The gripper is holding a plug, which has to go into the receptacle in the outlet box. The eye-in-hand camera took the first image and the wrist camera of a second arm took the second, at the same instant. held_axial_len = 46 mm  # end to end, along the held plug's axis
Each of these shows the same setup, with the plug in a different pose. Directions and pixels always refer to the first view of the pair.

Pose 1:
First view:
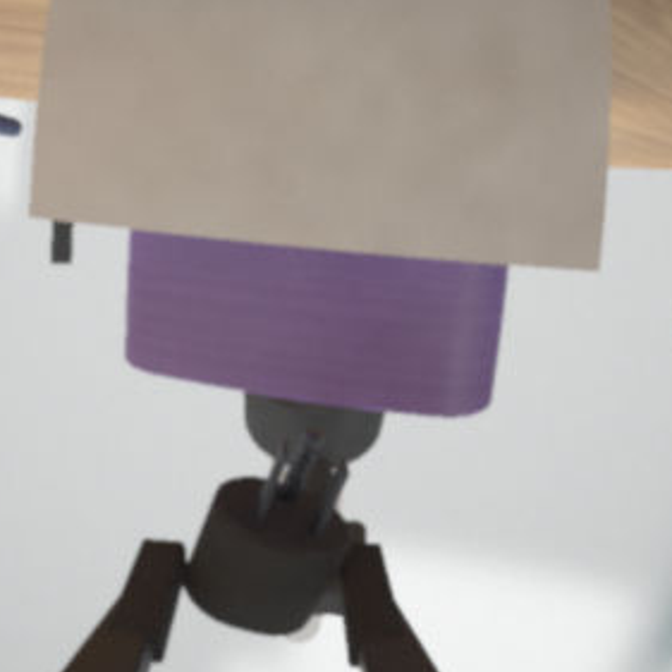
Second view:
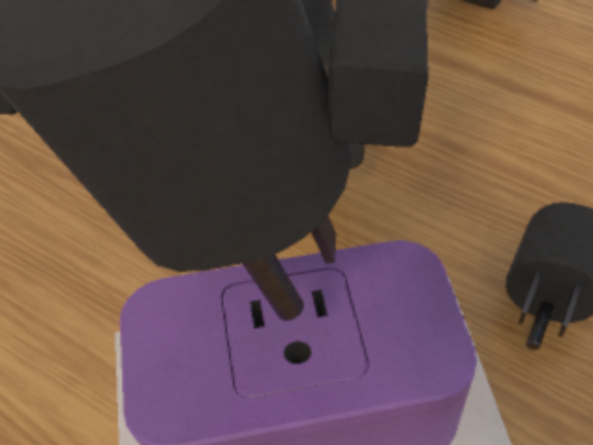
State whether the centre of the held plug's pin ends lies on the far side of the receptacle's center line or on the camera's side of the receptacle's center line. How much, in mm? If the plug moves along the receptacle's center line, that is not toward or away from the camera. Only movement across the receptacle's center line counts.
far side, 4.8 mm
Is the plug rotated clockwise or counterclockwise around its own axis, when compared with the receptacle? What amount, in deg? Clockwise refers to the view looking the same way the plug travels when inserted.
clockwise, 14°
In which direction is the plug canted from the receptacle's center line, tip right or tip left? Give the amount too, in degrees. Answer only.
right, 16°
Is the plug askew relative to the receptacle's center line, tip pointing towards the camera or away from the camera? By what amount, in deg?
towards, 1°
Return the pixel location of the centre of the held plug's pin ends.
(315, 444)
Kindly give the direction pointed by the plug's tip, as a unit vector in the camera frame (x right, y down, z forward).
[0.35, -0.94, -0.06]

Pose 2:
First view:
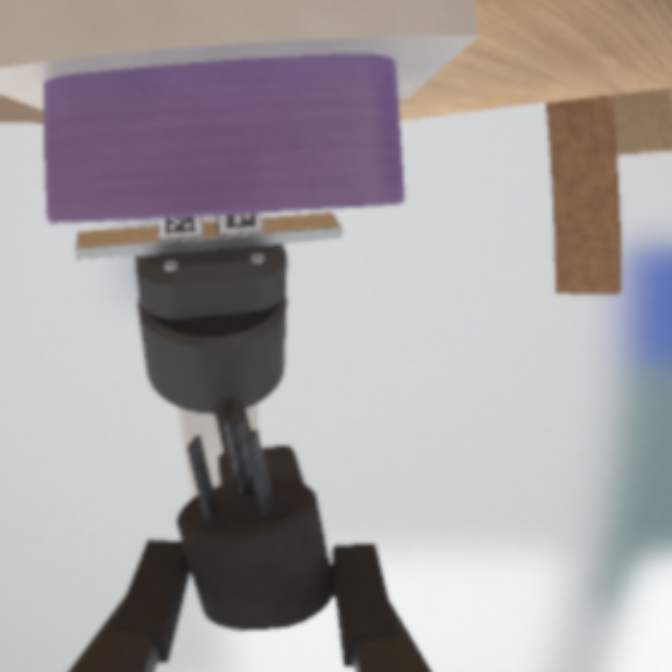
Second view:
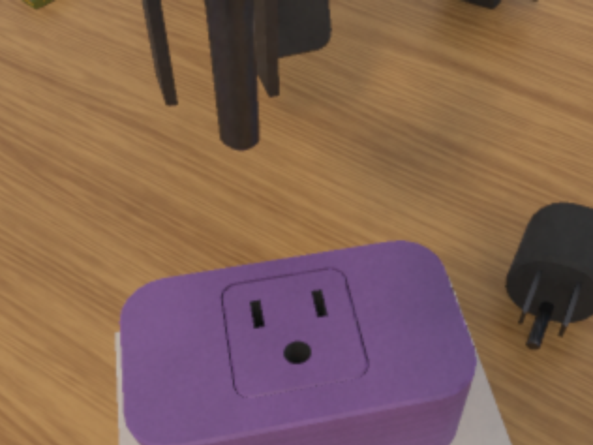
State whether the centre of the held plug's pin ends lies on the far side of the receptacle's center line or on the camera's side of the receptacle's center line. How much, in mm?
far side, 2.4 mm
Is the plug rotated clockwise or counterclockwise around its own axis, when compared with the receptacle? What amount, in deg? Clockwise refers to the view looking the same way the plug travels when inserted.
counterclockwise, 8°
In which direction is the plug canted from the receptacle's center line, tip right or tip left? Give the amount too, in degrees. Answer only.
left, 7°
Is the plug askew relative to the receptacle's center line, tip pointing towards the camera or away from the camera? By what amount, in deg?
away, 3°
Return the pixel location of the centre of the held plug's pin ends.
(227, 428)
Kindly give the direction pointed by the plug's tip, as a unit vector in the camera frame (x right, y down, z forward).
[-0.18, -0.98, 0.03]

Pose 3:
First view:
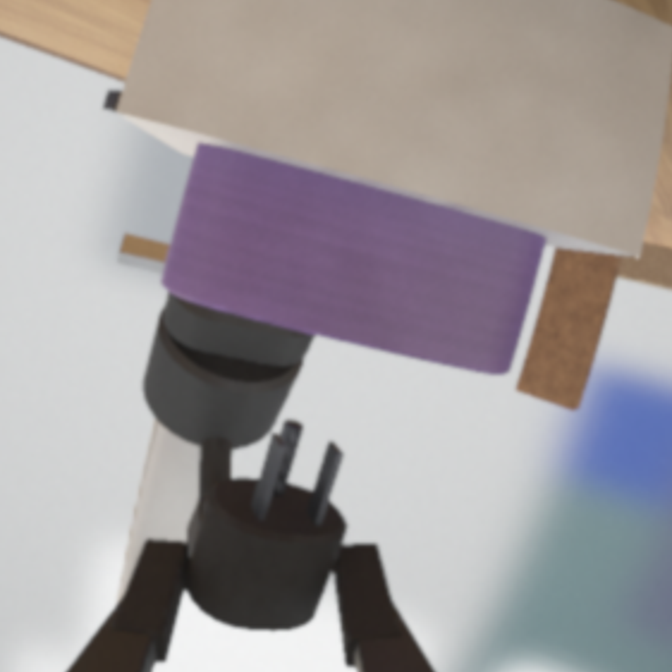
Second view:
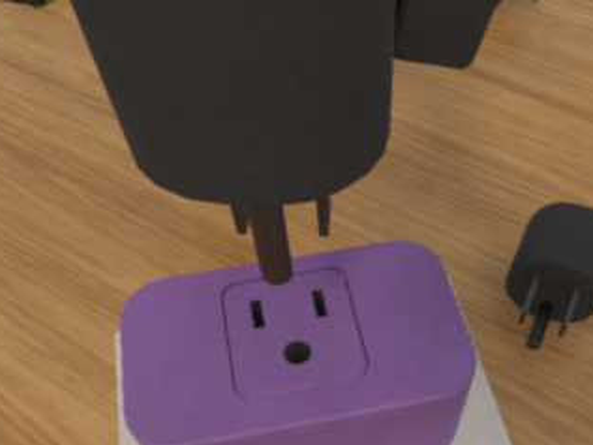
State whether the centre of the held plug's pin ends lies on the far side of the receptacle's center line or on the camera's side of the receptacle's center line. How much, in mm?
far side, 4.7 mm
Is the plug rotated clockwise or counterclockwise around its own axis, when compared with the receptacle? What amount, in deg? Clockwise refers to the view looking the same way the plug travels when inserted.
clockwise, 15°
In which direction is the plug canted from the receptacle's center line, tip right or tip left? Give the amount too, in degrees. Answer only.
0°
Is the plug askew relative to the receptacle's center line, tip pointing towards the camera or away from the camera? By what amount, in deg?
0°
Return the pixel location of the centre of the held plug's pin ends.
(301, 432)
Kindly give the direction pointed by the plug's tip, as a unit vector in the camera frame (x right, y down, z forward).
[0.26, -0.96, 0.03]

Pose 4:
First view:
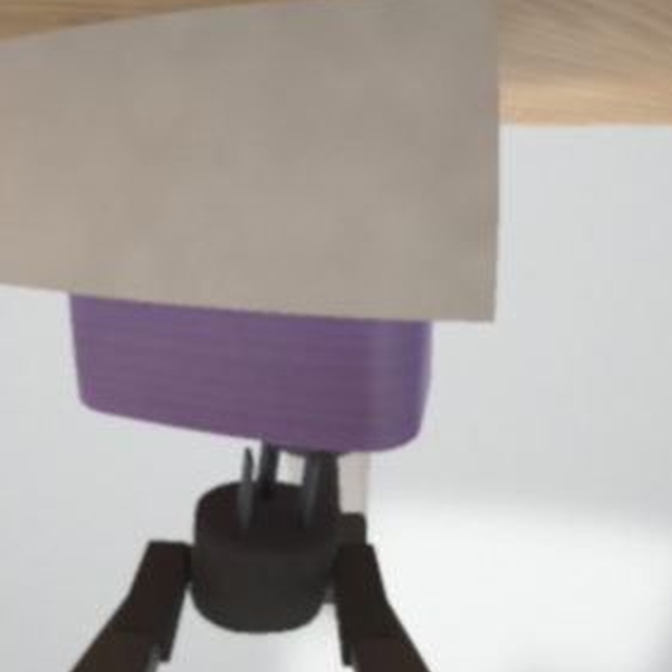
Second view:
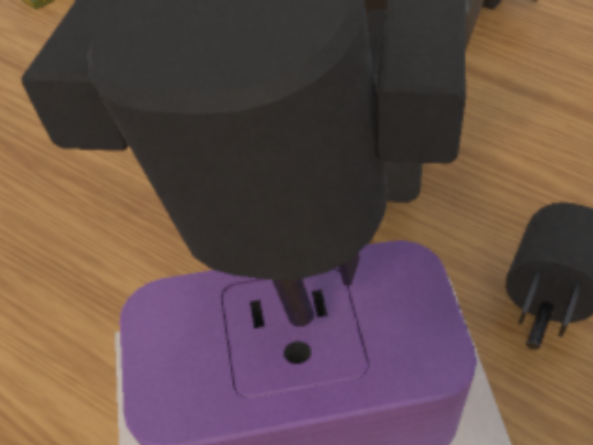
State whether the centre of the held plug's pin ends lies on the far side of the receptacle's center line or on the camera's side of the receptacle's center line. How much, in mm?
camera's side, 0.9 mm
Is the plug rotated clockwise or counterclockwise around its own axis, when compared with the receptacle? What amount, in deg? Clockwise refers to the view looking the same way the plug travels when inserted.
clockwise, 27°
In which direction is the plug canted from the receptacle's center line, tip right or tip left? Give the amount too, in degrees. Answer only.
right, 8°
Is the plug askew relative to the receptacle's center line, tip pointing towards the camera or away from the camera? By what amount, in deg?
towards, 3°
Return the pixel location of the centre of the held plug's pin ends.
(277, 441)
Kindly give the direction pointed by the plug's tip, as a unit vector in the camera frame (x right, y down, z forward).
[0.13, -0.98, -0.12]

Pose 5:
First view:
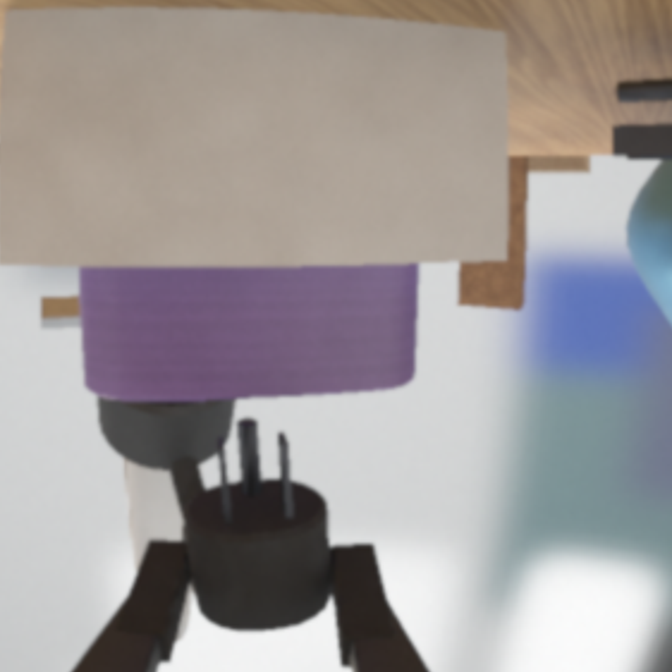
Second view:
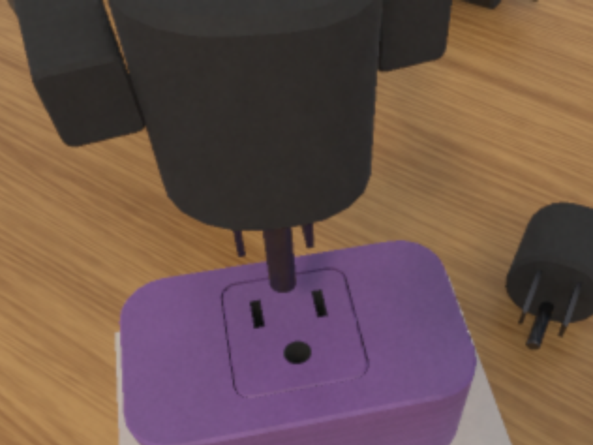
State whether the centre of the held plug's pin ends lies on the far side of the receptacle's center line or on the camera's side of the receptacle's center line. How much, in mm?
camera's side, 6.4 mm
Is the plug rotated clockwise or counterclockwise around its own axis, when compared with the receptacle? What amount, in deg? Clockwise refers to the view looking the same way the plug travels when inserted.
0°
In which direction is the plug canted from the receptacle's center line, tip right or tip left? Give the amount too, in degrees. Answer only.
left, 3°
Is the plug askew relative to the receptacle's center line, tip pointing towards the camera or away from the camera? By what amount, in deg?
away, 1°
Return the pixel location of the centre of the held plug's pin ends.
(249, 430)
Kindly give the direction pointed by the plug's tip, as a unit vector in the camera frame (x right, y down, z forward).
[-0.05, -1.00, -0.01]
